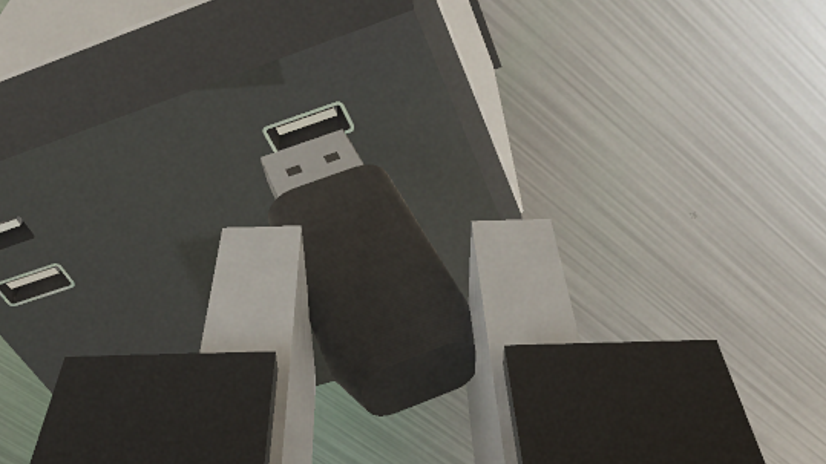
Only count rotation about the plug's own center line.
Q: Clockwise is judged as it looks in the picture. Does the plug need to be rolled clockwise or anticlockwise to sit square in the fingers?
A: clockwise

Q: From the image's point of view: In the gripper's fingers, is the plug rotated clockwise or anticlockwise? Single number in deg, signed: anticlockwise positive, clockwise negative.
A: 9
